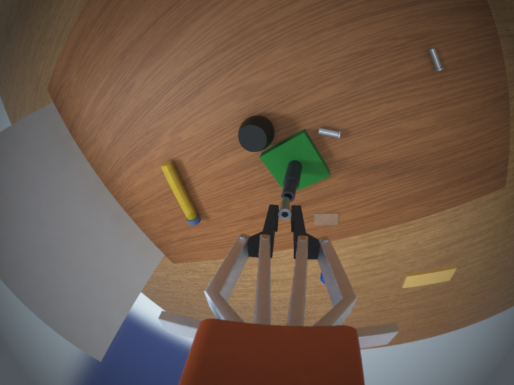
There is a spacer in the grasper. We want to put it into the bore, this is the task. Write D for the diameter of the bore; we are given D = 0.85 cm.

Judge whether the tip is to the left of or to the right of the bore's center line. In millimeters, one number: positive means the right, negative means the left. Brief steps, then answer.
Tip at (285, 200), bore at (287, 196)
Gap along the axis ≈ 8.5 mm
Pushed straight in, it lands at (286, 195)
Its miss has a component of 1.7 px to the left
Scale that way ≈ 1.05 px/mm
Offset = 1.7 / 1.05 = 1.6 mm
Answer: -1.6

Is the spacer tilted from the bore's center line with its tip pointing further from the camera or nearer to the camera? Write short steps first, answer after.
If it were straight, the spacer would be seen about 39° from end-on
It's seen about 29° from end-on
Its back end leans 39 - 29 = 10° nearer to the camera, so its tip points further from the camera
Answer: Further

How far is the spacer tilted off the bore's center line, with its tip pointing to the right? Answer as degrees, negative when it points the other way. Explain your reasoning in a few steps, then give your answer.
Tip at (285, 200)
20 mm back along its center line: (284, 212)
If it were straight, that would be at (281, 214)
The difference has a component of 2.5 px to the right
At about 1.19 px/mm, that's 2.5 / 1.19 = 2.1 mm
Its back end leans asin(2.1 / 20) = 6° that way, so its tip points to the left
Answer: -6
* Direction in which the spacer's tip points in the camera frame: [0.12, -0.45, 0.88]
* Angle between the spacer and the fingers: 0°
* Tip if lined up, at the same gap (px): (286, 202)
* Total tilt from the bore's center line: 12°
